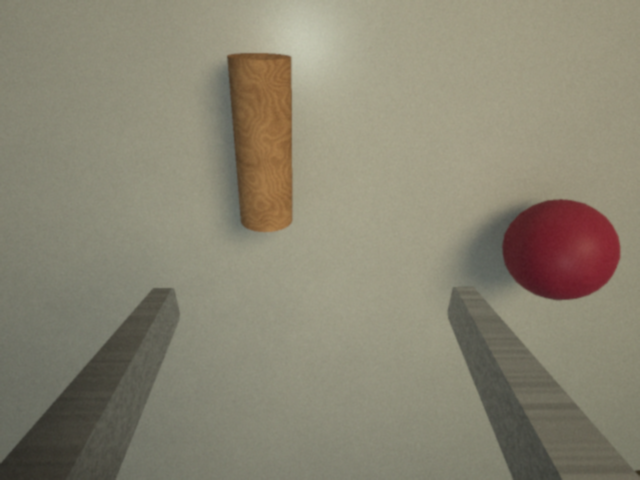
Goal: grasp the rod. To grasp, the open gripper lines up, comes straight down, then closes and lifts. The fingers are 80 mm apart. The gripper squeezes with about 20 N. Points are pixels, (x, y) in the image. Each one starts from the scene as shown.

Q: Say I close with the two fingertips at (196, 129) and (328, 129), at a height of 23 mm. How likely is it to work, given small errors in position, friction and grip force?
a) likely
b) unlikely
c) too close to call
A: c

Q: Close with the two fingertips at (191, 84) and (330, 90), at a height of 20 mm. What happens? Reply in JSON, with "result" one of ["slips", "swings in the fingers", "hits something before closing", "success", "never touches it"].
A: {"result": "success"}

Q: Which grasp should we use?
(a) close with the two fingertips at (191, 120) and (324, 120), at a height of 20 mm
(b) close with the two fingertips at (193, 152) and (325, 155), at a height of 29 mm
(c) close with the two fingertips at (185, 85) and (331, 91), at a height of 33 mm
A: (a)

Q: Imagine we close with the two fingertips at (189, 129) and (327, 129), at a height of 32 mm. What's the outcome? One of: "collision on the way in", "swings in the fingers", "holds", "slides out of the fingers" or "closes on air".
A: slides out of the fingers

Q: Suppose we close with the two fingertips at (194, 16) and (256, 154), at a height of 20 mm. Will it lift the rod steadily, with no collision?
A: No

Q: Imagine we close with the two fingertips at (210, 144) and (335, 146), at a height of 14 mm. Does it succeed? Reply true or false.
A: true

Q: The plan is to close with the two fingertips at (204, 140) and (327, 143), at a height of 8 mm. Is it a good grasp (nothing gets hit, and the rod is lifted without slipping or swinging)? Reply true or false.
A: true

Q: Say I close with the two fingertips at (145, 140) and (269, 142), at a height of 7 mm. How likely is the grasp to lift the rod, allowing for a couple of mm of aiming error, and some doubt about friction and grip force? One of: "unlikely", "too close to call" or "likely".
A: unlikely
